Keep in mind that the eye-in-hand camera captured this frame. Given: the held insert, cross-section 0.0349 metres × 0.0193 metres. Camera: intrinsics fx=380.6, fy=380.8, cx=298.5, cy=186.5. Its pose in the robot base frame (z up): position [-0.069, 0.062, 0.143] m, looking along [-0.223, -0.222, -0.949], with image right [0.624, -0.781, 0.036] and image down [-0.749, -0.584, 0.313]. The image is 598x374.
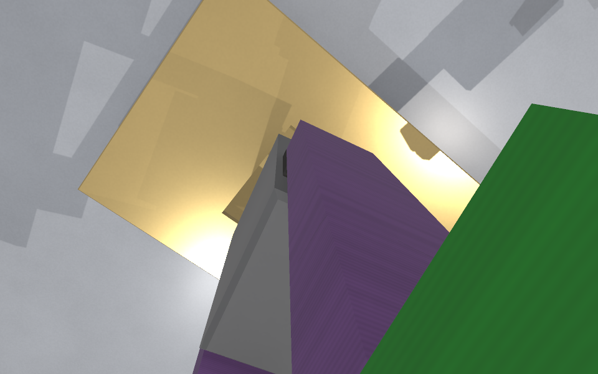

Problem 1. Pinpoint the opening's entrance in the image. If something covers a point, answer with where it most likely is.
(281,189)

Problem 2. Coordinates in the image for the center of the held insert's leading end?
(284,197)

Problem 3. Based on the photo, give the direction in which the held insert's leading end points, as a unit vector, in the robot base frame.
[0.00, 0.00, -1.00]

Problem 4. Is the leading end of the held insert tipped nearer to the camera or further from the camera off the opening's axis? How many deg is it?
0 degrees

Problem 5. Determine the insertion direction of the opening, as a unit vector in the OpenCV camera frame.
[-0.04, -0.31, 0.95]

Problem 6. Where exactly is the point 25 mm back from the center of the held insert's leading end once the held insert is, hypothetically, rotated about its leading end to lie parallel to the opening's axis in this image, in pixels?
(284,231)

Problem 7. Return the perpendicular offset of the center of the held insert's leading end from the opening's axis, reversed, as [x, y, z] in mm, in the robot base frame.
[-0.4, 0.8, 0.0]

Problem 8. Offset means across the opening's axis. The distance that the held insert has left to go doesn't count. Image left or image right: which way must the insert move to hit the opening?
Image left

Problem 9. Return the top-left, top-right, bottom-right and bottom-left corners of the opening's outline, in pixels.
(290,124), (342,166), (272,248), (221,212)

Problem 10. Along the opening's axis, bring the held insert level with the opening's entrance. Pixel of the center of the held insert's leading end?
(284,190)

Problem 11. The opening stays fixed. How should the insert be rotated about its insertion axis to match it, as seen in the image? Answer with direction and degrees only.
clockwise 14 degrees

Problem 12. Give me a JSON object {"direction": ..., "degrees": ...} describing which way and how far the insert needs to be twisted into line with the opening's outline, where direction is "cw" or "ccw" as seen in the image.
{"direction": "cw", "degrees": 14}

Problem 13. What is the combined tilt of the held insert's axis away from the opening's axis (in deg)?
0
